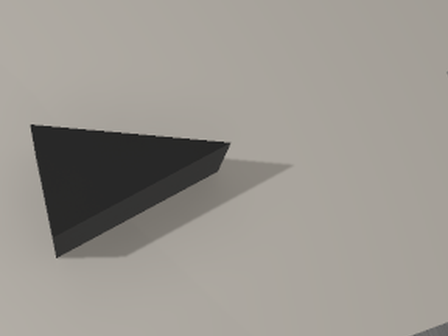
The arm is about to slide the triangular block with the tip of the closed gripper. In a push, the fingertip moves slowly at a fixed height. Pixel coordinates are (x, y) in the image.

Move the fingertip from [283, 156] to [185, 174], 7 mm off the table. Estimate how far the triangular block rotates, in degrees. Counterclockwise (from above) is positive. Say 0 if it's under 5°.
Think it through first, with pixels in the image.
In the image, it goes mostly left.
The center of mass is at [104, 181]. Projected to the push's height, it's at [103, 190].
The push's line passes through the center of mass.
Pushing left, through the center of mass, slides it with almost no turn.
Answer: 0
